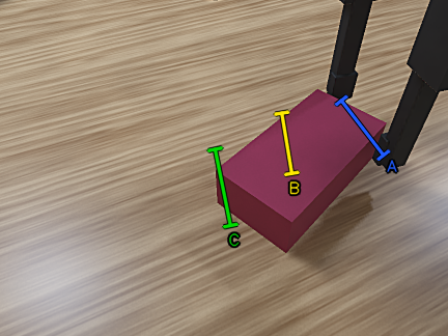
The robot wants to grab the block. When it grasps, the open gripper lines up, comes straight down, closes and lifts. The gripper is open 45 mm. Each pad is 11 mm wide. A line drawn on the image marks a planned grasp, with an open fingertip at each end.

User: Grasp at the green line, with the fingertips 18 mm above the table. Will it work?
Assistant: No
